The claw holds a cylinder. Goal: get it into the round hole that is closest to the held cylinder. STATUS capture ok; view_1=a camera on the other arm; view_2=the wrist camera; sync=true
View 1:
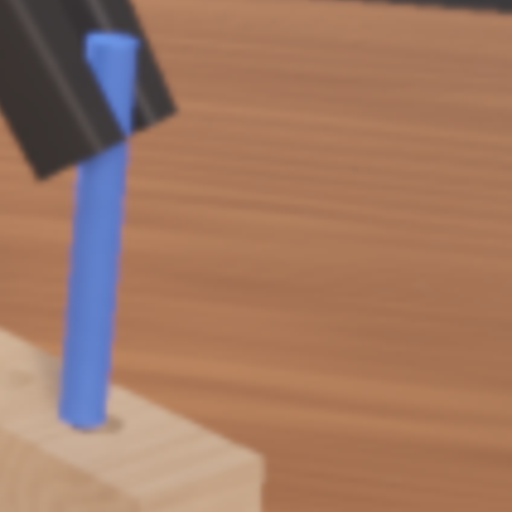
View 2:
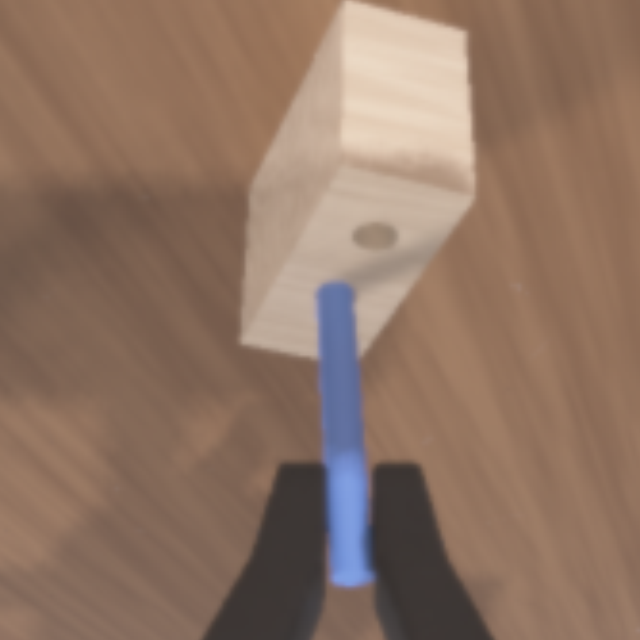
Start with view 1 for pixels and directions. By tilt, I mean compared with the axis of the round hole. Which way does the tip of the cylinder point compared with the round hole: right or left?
Left
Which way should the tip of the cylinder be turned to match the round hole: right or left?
Right
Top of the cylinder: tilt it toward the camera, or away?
Toward
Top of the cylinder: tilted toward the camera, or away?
Away
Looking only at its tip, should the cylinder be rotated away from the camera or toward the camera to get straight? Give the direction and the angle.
Away from the camera, 3°
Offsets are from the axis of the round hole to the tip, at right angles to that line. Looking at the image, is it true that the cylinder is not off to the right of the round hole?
Yes
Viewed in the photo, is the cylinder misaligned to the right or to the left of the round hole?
Left
